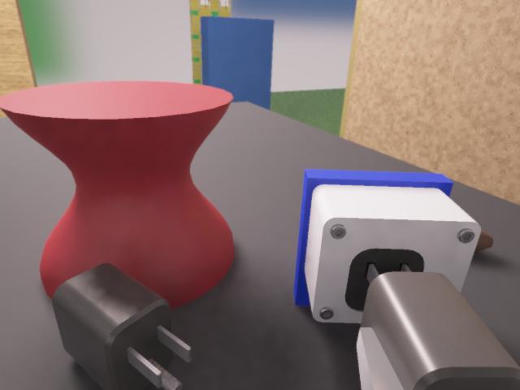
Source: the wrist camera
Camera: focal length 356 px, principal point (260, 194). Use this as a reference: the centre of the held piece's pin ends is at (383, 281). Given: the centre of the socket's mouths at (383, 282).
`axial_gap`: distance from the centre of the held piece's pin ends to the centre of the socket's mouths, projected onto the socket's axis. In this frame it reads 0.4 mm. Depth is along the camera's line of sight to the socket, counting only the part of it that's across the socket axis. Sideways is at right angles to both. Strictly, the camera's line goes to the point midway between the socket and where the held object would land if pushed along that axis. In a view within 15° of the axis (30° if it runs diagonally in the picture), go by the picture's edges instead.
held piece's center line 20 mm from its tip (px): (403, 318)
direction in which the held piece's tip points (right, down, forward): [-0.03, -0.42, 0.91]
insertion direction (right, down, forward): [0.01, -0.42, 0.91]
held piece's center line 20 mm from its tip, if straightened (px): (401, 318)
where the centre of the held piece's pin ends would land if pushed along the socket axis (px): (383, 280)
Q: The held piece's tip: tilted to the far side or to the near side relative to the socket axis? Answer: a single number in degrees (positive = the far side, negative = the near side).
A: -1
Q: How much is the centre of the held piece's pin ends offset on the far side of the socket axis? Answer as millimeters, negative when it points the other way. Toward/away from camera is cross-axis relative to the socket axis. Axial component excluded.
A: -1
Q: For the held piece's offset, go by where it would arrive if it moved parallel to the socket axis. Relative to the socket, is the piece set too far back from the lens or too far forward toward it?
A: Too far forward toward the lens, 1 mm.
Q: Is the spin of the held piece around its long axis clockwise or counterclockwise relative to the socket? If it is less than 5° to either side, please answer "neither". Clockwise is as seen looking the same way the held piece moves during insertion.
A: neither
